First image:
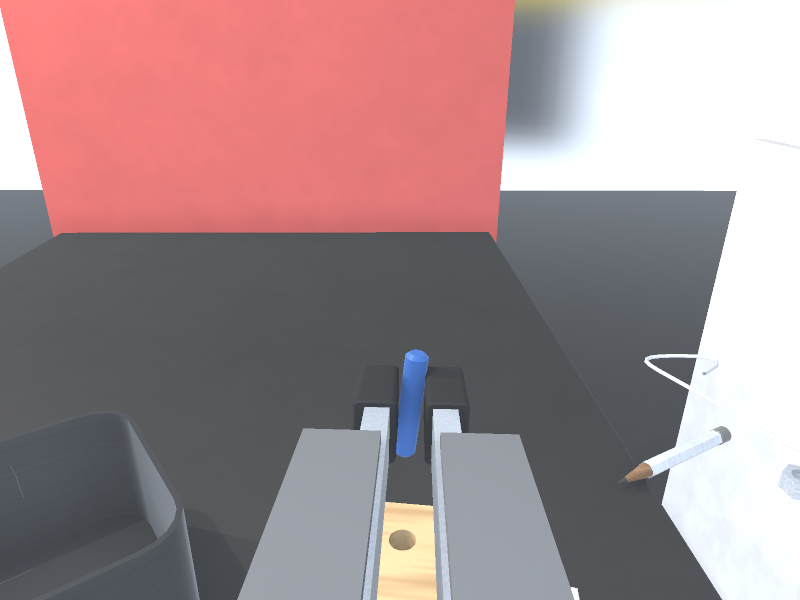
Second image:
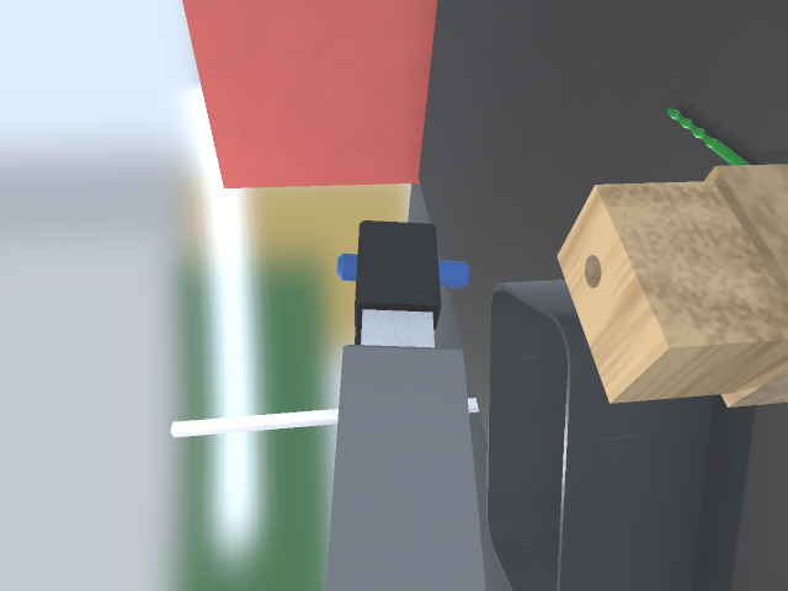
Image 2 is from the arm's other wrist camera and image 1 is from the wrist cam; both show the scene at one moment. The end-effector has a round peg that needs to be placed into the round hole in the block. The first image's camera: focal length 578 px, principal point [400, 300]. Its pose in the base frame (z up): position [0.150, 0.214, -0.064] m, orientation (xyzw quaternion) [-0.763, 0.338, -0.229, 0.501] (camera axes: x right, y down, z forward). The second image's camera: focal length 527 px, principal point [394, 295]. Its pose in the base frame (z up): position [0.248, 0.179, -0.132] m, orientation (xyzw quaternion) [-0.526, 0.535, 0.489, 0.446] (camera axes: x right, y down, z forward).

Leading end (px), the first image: [403, 453]
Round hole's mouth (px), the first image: [402, 539]
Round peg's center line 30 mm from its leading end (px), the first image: [417, 353]
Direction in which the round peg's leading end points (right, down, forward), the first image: [-0.11, 0.93, 0.34]
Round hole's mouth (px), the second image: [592, 271]
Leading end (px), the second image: [467, 275]
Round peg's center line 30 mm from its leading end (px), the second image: [338, 266]
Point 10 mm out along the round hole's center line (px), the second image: [552, 273]
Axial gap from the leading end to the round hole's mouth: 30.5 mm
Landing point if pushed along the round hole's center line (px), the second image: [591, 269]
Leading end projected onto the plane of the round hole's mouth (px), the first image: [402, 537]

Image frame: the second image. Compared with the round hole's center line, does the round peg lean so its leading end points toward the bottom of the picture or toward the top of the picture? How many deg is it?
Down, 6 degrees

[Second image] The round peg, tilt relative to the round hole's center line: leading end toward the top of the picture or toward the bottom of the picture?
Down

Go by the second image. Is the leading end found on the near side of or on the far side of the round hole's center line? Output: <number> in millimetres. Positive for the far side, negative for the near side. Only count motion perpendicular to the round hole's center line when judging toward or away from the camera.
0.5

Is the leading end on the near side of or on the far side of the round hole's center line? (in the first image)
Far side

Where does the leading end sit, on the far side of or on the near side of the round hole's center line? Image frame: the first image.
Far side

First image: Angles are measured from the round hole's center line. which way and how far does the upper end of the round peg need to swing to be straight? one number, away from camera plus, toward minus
-3°

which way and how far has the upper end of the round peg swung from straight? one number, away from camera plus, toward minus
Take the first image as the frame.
+3°
